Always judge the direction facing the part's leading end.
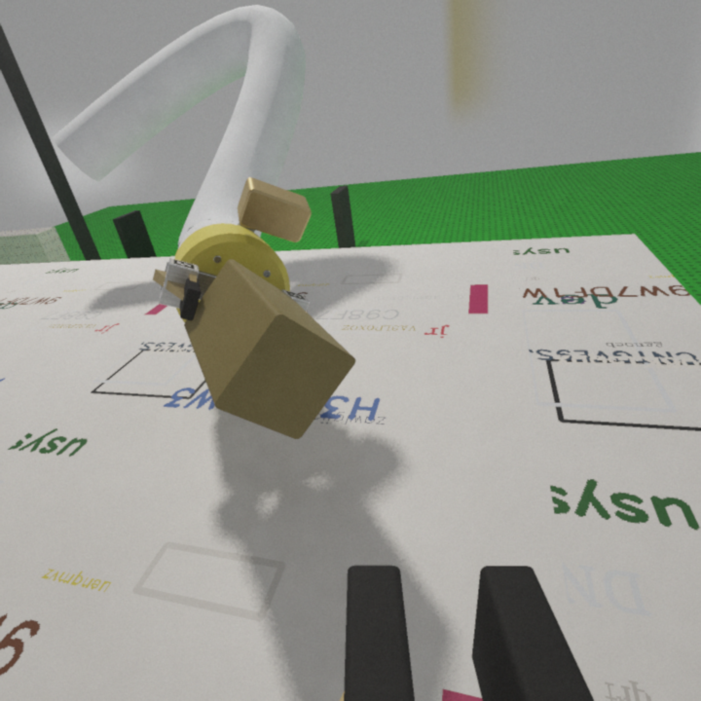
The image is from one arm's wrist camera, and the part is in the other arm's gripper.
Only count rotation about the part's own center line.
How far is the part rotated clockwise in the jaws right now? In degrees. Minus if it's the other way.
+18

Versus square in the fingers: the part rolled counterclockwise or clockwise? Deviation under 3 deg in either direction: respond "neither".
Clockwise
